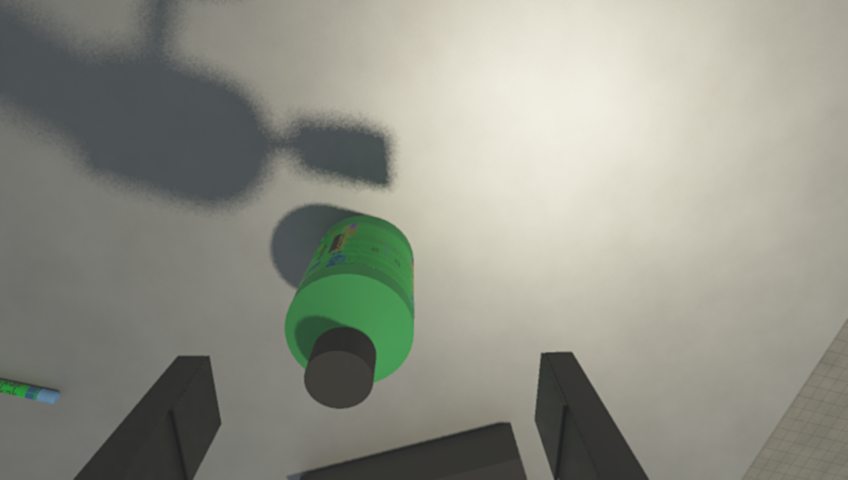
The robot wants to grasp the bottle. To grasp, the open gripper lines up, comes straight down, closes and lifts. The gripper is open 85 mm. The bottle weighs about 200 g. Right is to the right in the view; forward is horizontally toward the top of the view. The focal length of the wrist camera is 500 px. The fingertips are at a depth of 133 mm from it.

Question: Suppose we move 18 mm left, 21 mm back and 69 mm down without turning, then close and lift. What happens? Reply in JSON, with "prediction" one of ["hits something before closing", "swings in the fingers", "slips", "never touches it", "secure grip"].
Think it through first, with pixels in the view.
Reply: Open fingertips: (241, 326) and (449, 324)
Their height above the table: 111 mm
Way in: clear.
The fingers overlap it by 11 mm from their tips.
They meet a corner or a slope.
That's too steep for friction to hold.
Answer: {"prediction": "slips"}

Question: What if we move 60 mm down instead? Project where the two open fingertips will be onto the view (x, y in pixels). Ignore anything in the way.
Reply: (275, 288) and (500, 286)
